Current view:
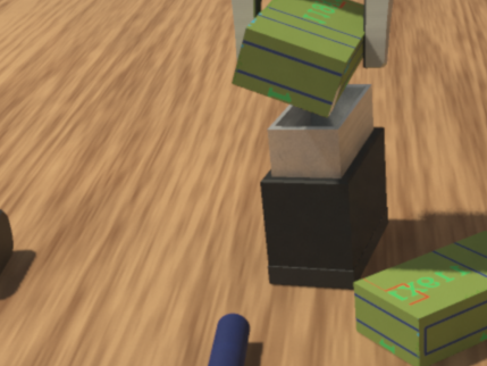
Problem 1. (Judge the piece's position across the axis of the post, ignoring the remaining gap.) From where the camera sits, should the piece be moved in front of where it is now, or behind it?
behind
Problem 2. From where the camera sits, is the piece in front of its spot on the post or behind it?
in front
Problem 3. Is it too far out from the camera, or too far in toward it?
Too far in toward the camera, 18.0 mm.
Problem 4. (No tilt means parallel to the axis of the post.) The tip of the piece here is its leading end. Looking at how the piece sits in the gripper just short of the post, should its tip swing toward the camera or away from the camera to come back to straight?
Its tip should swing 7° toward the camera.
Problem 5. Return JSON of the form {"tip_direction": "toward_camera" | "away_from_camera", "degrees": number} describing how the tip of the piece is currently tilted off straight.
{"tip_direction": "away_from_camera", "degrees": 7}
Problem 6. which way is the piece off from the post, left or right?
left
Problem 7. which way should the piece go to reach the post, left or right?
right
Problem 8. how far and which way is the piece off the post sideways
5.2 mm left
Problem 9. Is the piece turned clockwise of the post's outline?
No.
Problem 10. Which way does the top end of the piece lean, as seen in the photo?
Right
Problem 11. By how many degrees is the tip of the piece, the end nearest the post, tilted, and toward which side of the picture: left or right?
20° to the left
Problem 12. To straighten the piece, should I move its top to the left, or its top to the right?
Top to the left
